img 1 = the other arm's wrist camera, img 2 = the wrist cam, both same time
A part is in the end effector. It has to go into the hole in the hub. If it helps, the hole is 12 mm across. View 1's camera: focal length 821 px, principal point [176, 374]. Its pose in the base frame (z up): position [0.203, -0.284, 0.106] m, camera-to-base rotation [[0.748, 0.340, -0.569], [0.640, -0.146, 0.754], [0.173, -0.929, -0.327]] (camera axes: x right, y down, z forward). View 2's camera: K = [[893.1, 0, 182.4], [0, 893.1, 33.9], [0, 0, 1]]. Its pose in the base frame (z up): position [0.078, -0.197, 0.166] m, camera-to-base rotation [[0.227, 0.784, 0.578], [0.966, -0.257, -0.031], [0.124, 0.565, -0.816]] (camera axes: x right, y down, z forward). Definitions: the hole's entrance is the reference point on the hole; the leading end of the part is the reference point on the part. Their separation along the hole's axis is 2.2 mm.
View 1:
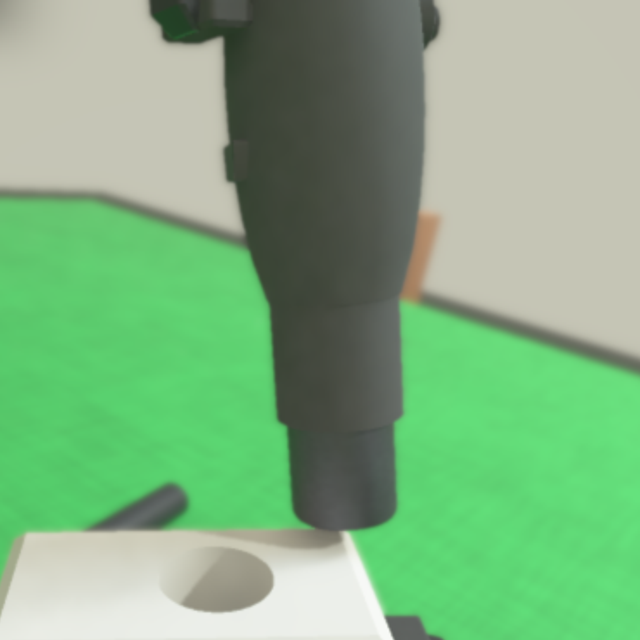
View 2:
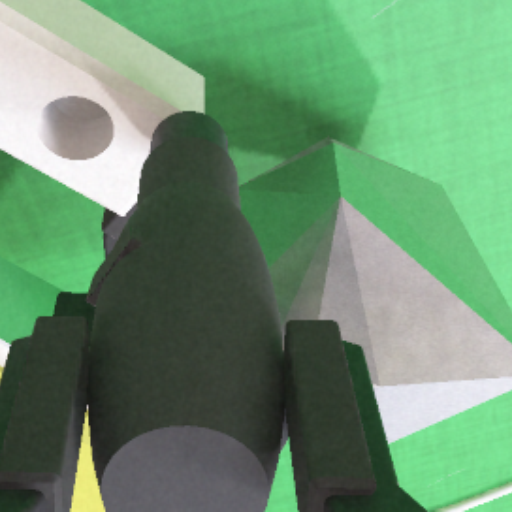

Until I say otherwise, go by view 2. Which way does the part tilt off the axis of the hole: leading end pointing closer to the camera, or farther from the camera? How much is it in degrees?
farther, 9°

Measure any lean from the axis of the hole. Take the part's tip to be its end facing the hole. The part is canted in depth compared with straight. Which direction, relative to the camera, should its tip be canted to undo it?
Toward the camera
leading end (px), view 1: [344, 511]
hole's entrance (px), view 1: [215, 577]
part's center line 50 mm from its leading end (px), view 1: [319, 39]
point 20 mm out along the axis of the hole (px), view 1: [216, 394]
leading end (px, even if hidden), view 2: [189, 144]
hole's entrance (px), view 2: [75, 128]
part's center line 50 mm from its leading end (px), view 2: [186, 372]
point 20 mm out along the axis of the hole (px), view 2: [55, 213]
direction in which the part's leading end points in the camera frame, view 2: [0.01, -0.34, 0.94]
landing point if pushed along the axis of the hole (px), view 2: [189, 136]
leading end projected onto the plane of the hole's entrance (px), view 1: [343, 528]
